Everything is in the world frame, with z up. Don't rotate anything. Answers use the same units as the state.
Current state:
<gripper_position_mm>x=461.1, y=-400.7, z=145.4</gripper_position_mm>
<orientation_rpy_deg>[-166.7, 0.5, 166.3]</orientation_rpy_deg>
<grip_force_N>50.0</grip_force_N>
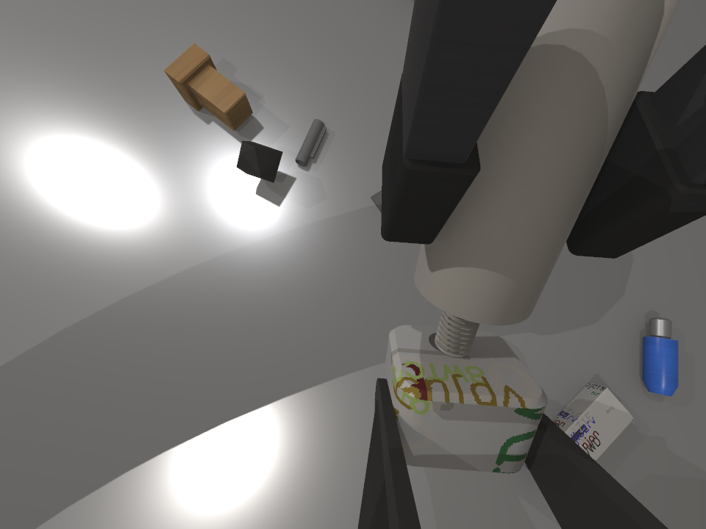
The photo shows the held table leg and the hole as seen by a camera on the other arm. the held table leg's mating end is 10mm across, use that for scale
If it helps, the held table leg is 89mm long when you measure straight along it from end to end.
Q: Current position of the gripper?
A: x=461.1, y=-400.7, z=145.4
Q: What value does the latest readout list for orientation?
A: [-166.7, 0.5, 166.3]
